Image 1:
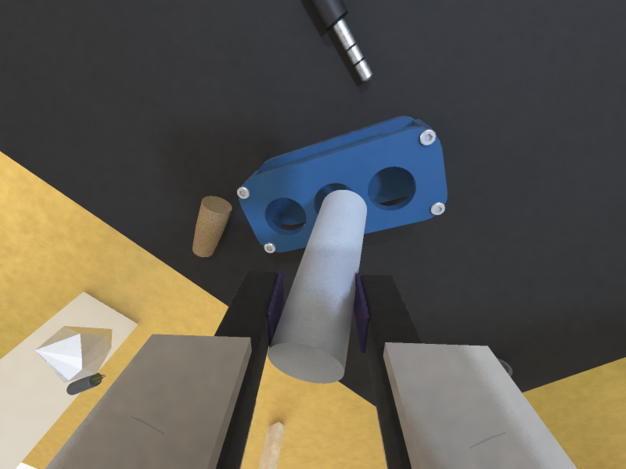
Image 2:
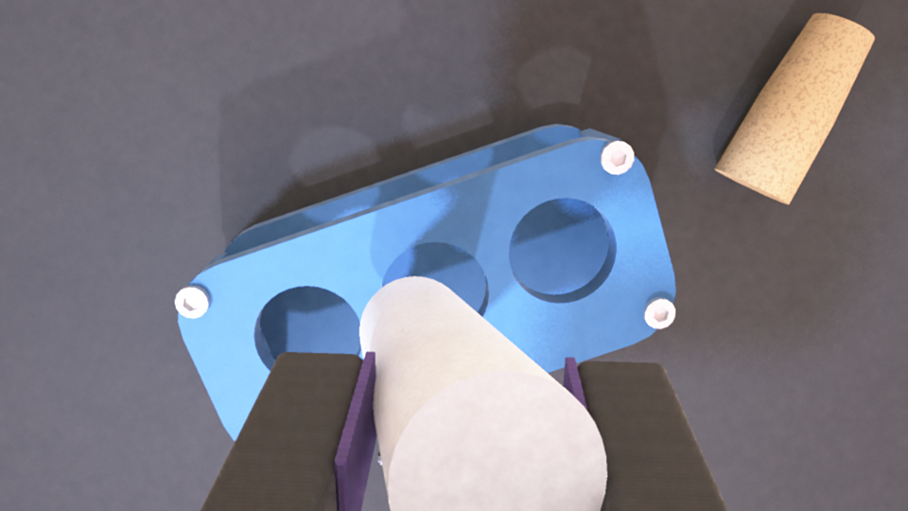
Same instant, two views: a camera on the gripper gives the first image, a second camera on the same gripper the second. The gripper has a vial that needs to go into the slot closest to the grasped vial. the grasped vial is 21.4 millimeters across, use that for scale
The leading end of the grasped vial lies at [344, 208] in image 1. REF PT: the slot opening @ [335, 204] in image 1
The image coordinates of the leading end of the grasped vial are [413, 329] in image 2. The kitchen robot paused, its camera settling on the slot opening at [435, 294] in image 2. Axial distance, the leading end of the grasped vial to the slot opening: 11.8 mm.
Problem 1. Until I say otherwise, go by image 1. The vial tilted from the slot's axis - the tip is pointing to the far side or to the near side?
near side
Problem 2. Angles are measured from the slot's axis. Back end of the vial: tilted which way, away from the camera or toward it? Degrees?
Away from the camera, 10°
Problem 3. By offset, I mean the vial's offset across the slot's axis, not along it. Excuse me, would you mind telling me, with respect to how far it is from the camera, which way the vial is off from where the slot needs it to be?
Too near the camera
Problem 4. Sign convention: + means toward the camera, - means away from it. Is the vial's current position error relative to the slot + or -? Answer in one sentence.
The error is +.
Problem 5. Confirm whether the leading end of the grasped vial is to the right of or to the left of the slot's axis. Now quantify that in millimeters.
4 mm right
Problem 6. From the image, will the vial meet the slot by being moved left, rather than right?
Yes
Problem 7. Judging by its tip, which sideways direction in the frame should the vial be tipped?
Left
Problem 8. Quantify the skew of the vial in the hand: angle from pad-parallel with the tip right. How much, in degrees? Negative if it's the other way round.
11
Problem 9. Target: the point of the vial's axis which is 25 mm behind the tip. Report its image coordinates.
[335, 242]
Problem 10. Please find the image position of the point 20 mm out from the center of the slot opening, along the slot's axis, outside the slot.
[333, 222]
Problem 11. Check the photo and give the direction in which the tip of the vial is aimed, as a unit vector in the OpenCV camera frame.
[0.22, -0.63, 0.75]
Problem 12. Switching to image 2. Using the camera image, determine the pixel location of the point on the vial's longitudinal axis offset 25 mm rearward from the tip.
[430, 358]
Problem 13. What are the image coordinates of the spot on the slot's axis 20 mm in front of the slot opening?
[438, 327]
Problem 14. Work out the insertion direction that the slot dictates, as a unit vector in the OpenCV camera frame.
[-0.06, -0.25, 0.97]
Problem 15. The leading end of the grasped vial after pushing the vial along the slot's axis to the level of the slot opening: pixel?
[413, 310]
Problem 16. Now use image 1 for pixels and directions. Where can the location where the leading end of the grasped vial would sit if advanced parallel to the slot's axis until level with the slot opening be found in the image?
[344, 198]
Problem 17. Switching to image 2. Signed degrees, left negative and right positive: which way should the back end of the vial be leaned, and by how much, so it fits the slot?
-7°
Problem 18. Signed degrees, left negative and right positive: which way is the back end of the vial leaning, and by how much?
+7°
